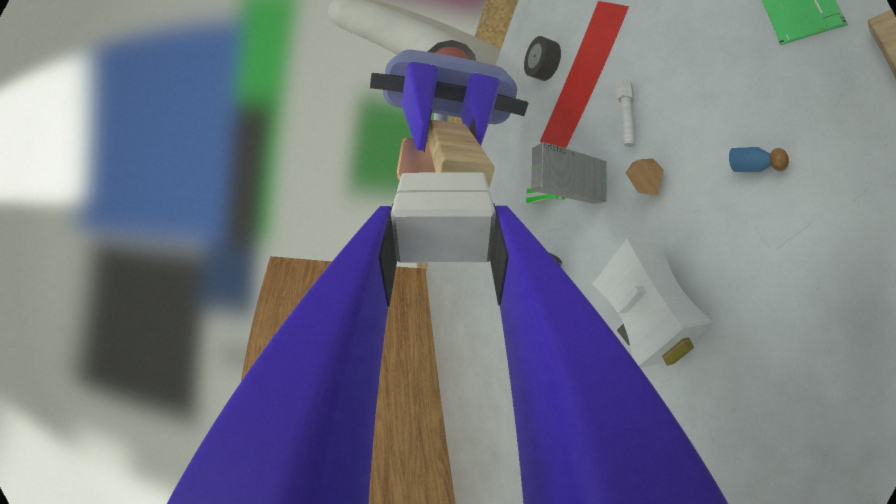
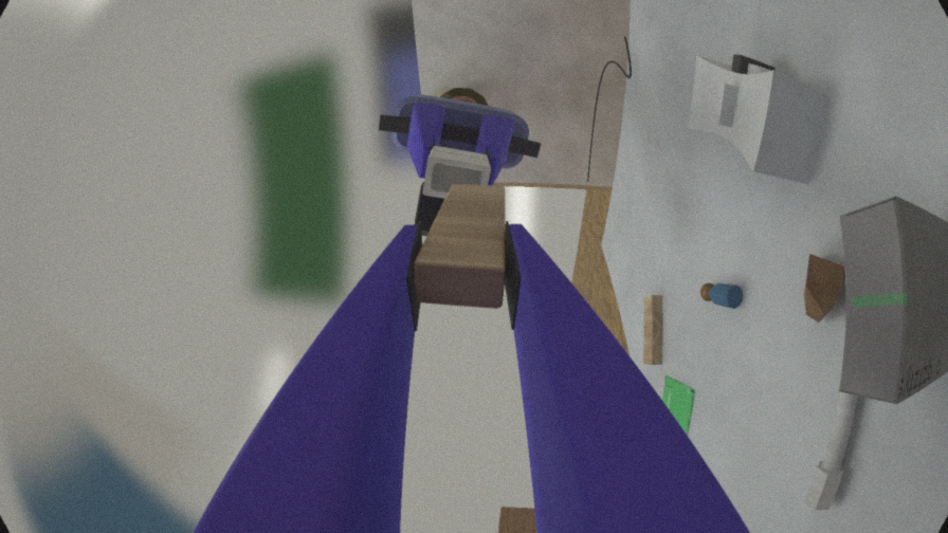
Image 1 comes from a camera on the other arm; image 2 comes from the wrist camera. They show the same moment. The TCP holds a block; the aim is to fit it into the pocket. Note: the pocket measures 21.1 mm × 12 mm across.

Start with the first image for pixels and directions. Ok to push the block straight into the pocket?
Not yet. Swing the block's rear end 6° to the right, pivoting on its tip. Turn it 10° clockwise, as seen from its rear end. Move the block 8.6 mm to the left. Then push it straight in.

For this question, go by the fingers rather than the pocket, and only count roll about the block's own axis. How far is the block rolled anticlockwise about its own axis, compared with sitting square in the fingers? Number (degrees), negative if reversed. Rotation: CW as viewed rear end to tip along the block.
-1

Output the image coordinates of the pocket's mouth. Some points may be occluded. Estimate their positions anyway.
(443, 196)

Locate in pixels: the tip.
(466, 175)

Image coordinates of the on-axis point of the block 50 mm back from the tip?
(449, 136)

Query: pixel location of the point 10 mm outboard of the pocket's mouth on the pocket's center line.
(443, 183)

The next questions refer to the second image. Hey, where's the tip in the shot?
(477, 198)

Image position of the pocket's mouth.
(456, 180)

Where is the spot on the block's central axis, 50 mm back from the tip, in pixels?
(462, 265)

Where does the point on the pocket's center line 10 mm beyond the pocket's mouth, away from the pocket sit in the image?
(455, 188)

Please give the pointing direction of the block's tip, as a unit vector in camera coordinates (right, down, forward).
[0.08, -0.51, 0.86]

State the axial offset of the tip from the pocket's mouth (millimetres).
16.3 mm

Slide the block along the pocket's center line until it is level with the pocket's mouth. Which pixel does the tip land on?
(476, 185)

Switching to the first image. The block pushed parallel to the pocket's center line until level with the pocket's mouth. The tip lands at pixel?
(470, 196)

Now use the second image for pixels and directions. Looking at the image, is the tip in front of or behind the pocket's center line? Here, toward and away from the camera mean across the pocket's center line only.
behind

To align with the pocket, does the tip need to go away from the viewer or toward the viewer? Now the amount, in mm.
toward, 2.1 mm
